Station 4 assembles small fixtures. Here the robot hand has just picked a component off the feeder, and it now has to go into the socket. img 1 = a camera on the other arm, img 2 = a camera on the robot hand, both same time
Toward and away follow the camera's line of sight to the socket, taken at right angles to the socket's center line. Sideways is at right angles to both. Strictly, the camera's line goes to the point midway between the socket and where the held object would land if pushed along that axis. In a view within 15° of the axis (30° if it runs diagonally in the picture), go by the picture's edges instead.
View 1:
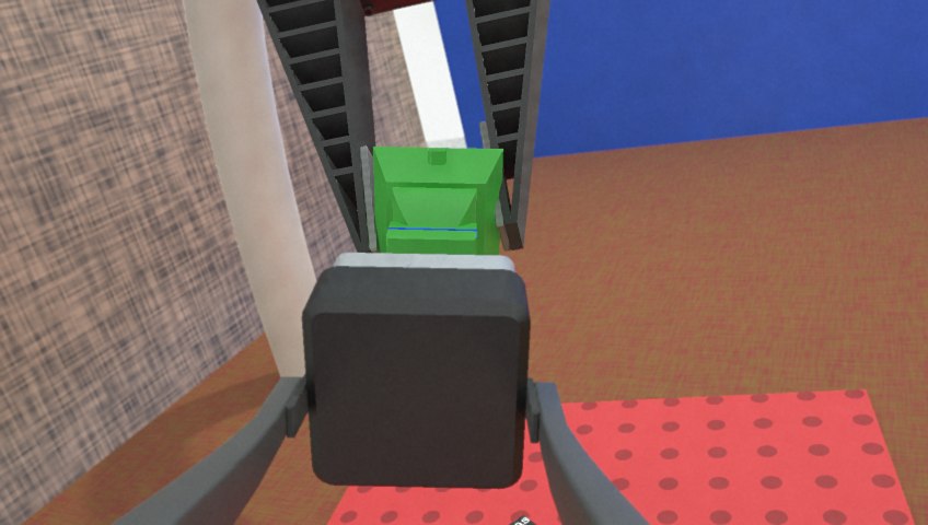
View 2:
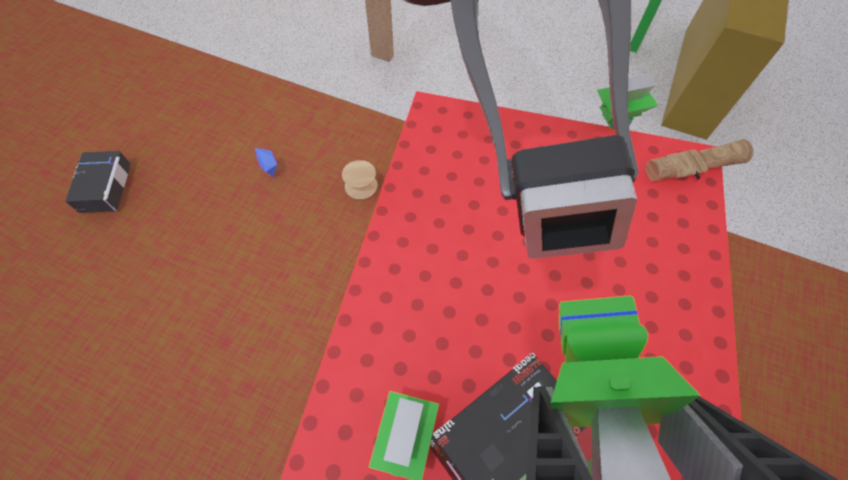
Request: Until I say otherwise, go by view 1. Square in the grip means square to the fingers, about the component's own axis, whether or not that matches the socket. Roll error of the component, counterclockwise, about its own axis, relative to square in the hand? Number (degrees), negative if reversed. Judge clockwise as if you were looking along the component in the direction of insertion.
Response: 13
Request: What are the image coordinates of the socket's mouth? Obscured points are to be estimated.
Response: (424, 334)
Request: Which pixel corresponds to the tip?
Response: (431, 279)
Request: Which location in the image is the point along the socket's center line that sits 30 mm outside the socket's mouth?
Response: (432, 272)
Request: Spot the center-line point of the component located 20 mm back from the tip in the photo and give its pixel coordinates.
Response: (435, 246)
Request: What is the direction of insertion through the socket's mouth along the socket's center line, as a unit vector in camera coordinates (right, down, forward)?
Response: [-0.01, 0.38, -0.92]
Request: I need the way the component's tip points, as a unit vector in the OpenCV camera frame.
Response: [-0.02, 0.38, -0.93]
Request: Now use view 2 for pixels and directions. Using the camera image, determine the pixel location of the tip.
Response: (592, 310)
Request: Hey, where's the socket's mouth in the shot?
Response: (577, 231)
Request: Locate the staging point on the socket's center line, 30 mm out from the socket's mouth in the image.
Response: (594, 320)
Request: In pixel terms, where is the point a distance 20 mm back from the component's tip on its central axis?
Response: (605, 378)
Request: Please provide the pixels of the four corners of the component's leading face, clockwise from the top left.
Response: (560, 301), (630, 295), (622, 318), (559, 323)
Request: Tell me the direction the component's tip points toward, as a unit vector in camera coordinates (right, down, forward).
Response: [-0.01, -0.87, 0.49]
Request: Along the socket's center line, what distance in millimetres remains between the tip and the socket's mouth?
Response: 26.9 mm
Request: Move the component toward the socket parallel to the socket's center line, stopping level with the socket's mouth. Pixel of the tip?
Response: (577, 232)
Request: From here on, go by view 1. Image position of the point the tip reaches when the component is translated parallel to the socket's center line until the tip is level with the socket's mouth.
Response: (423, 335)
